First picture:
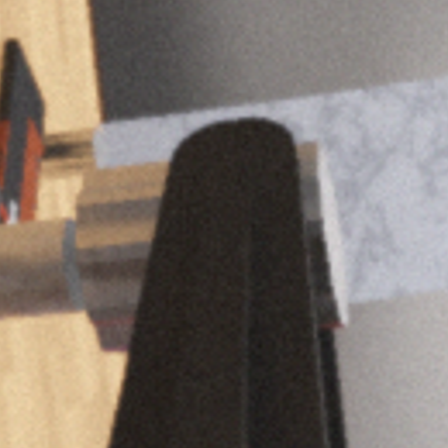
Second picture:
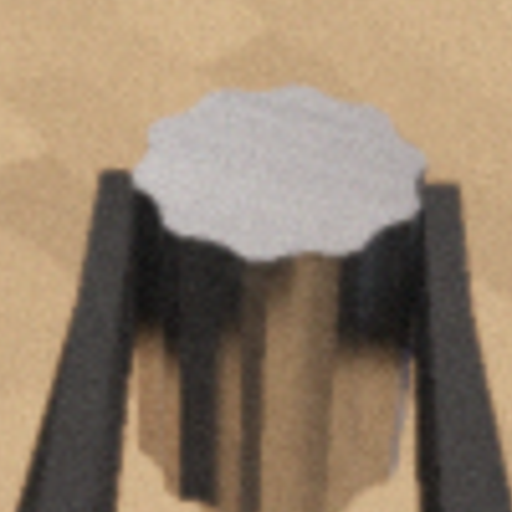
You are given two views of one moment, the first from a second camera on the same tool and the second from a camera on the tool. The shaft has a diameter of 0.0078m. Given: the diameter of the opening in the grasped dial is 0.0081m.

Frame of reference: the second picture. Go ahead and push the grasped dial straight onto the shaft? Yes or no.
Yes. It's lined up and straight, so push it straight on.

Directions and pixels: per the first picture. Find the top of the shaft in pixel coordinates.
(76,264)

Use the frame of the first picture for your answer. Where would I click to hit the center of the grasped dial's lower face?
(99,262)

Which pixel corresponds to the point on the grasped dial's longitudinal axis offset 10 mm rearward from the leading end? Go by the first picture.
(222,248)

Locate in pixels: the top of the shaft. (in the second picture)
(269,456)

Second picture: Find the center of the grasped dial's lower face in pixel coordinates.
(270,431)

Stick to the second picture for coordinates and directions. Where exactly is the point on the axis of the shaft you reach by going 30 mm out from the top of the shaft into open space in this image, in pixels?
(285,21)

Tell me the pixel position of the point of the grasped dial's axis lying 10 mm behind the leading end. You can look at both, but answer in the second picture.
(275,298)

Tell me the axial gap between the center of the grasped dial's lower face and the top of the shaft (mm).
2

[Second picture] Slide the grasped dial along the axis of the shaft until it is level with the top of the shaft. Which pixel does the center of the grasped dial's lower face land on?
(270,456)

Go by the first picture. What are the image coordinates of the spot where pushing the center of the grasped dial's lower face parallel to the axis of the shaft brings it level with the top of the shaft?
(76,265)
